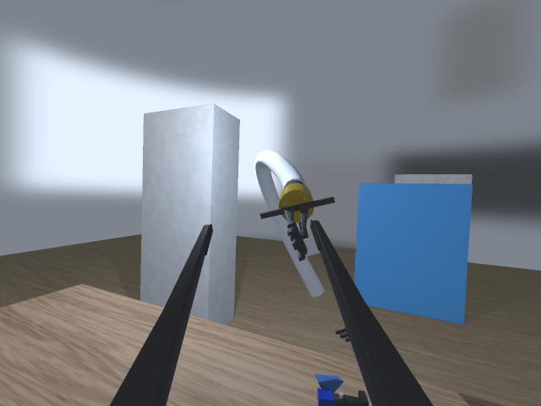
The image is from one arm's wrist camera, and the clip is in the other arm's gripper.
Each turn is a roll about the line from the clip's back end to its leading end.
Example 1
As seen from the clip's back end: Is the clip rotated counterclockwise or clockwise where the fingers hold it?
clockwise
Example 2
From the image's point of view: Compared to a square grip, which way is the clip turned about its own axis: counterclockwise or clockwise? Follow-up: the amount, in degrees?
11° counterclockwise
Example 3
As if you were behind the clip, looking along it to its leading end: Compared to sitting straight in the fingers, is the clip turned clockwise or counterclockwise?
clockwise
